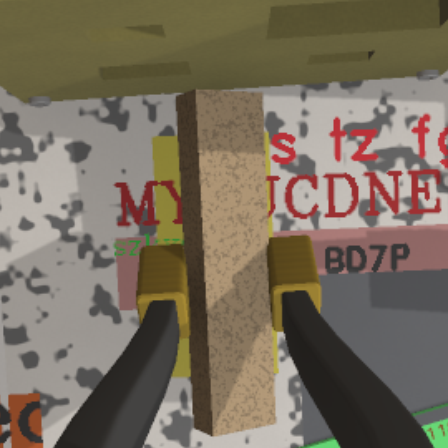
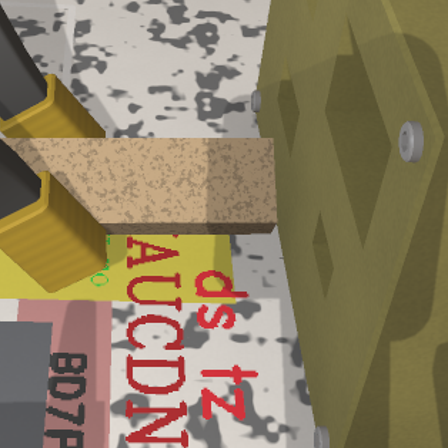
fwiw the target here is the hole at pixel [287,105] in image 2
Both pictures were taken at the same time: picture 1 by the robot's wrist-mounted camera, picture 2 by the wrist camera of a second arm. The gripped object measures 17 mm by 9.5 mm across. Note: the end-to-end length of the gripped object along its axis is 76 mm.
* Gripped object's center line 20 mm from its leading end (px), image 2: [170, 186]
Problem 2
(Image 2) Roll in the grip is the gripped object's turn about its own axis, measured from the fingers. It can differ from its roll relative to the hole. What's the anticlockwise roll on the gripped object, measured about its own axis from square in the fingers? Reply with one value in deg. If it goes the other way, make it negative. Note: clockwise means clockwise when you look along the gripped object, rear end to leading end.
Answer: -30.6
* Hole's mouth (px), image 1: [144, 71]
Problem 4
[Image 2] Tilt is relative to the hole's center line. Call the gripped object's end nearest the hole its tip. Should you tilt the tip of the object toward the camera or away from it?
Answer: away
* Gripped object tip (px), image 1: [219, 94]
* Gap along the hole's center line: 4.2 mm
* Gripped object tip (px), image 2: [271, 186]
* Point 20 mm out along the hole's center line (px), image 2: [190, 103]
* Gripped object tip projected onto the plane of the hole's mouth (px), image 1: [217, 74]
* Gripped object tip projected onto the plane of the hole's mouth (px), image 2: [292, 186]
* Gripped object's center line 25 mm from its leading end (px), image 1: [224, 207]
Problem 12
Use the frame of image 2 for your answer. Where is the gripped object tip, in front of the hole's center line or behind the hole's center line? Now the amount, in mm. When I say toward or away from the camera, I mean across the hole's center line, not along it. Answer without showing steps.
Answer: 6.4 mm in front
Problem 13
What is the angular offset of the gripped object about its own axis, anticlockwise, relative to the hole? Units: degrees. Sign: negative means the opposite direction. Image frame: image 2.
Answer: -30.7
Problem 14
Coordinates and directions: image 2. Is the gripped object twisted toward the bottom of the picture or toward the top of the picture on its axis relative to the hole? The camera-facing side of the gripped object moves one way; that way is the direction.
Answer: Down
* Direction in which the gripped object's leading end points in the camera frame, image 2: [1.00, 0.00, 0.05]
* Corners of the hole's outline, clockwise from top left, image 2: [285, 54], [299, 112], [290, 158], [277, 99]
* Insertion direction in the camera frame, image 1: [-0.07, -0.99, -0.09]
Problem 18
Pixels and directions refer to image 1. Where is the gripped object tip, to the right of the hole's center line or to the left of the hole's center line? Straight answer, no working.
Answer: Right
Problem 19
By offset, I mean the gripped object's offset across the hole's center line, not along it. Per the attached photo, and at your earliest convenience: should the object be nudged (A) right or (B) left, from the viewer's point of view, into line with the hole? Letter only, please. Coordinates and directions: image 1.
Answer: B
